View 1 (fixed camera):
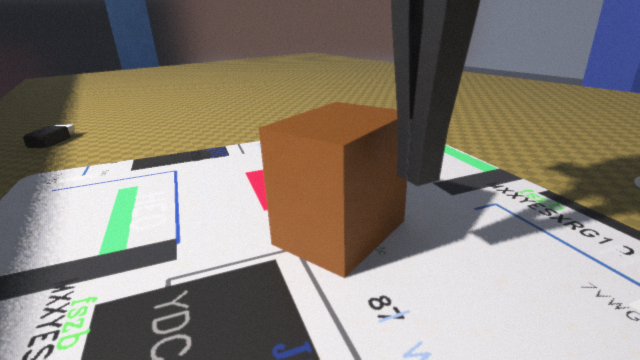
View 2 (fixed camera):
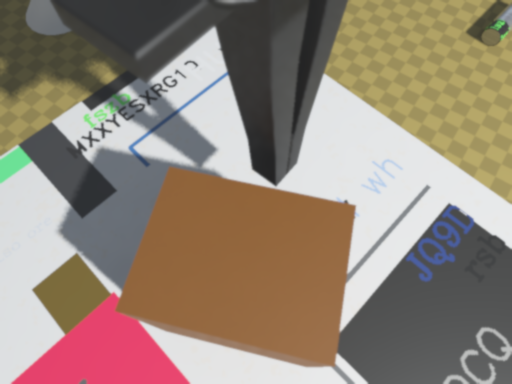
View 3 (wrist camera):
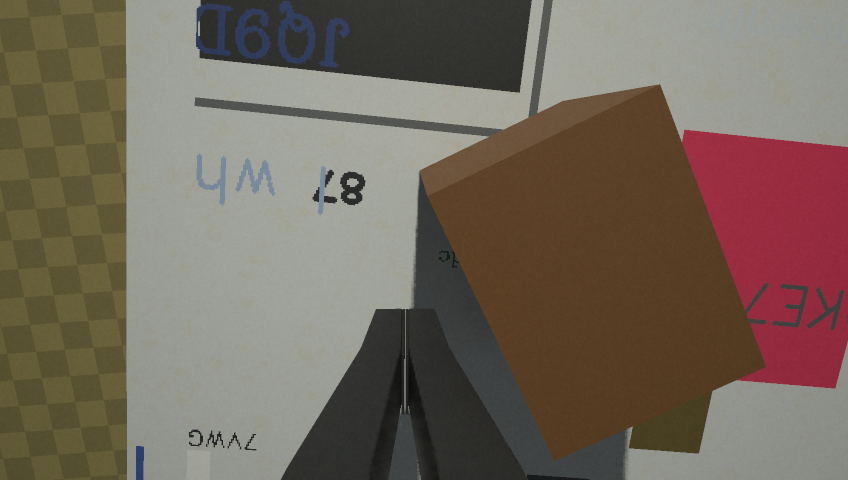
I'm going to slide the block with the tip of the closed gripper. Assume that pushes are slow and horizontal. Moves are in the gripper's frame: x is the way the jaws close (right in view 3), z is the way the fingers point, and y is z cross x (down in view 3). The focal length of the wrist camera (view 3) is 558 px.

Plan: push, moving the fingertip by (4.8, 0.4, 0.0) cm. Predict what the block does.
It slides, and turns counterclockwise by about 35° (seen from above).
